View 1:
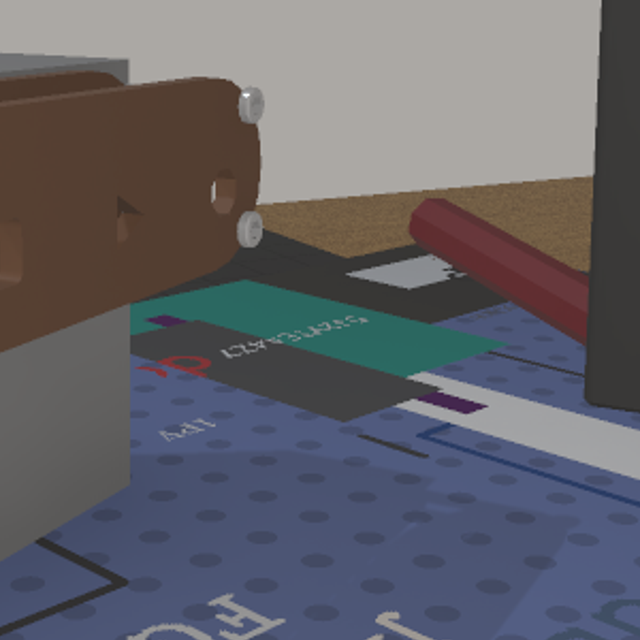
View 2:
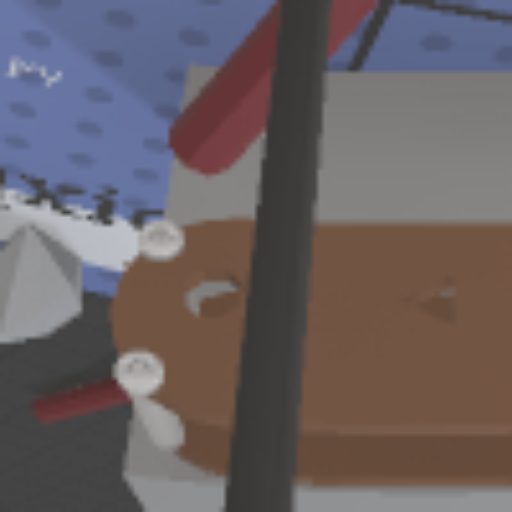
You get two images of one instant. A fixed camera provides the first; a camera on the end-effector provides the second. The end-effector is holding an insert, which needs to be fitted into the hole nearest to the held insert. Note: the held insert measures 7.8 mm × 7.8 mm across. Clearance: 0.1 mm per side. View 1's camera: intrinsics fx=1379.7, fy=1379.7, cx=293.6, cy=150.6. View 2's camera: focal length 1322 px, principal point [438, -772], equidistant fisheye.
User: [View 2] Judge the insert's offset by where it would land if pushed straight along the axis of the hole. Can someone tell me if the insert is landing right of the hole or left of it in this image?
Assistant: It's landing right of it.

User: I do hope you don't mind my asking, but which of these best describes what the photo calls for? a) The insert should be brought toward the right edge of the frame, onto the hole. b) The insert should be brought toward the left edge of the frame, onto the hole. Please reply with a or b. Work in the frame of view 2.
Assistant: b

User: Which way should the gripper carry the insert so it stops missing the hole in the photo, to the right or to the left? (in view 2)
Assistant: It should carry it to the left.

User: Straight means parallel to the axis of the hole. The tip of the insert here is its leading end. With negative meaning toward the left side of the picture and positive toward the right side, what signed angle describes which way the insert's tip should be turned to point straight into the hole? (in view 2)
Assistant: +34.5°

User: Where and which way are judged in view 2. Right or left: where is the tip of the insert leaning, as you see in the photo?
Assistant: left

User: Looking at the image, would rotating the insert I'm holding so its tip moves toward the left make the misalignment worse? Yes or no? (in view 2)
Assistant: Yes
